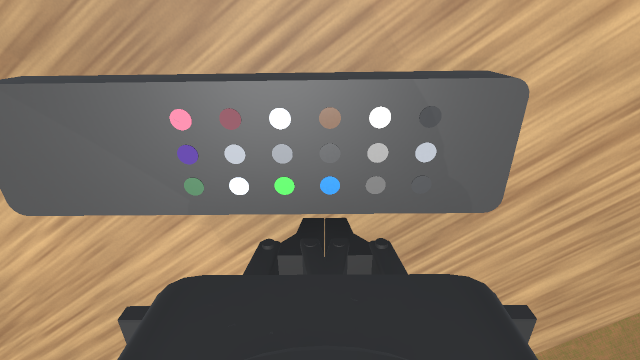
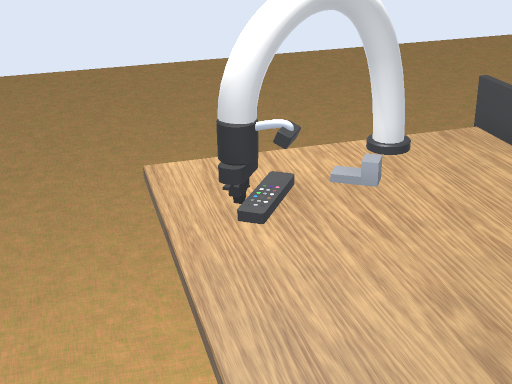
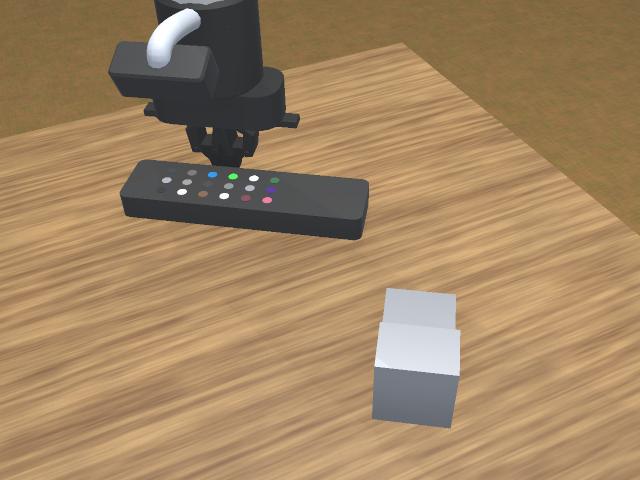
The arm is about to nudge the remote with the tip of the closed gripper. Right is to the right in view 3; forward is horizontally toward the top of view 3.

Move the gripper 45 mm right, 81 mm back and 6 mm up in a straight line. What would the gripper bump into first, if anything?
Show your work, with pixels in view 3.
Path of the gripper's tip: (227, 167) to (279, 227)
Height above the table: 5 mm to 10 mm
After 10 mm, a finger hits the remote at (248, 168).
Answer: The remote
